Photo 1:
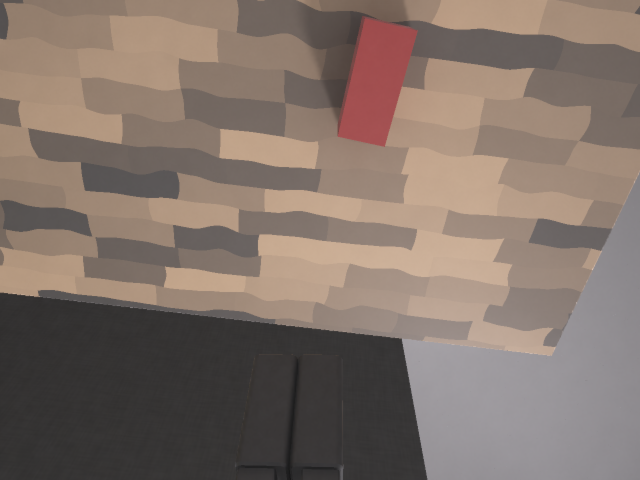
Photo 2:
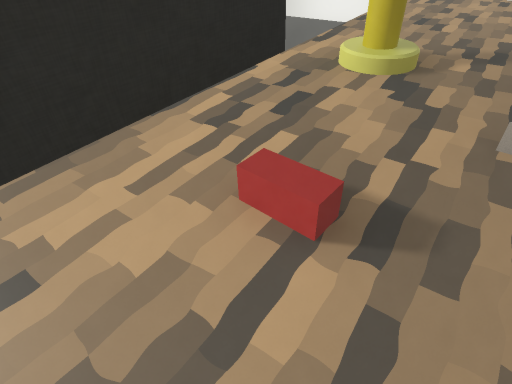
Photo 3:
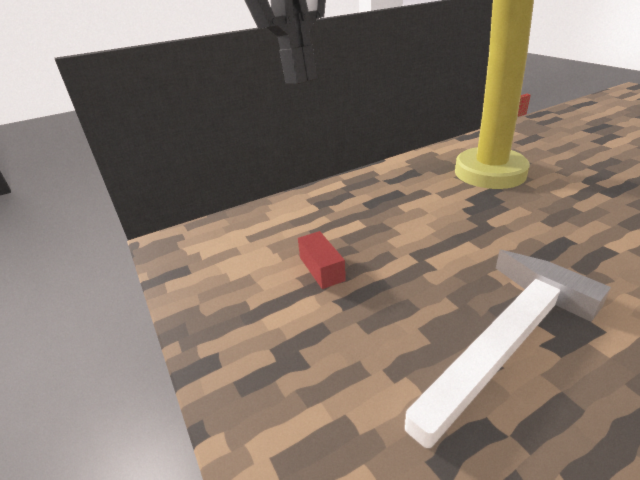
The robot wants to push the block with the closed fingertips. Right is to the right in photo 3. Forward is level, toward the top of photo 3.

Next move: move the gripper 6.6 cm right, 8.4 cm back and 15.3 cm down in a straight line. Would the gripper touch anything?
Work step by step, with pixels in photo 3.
Path of the gripper's tip: (301, 81) to (386, 274)
Height above the table: 16.6 cm to 1.3 cm
Nothing is in the way.
Answer: No
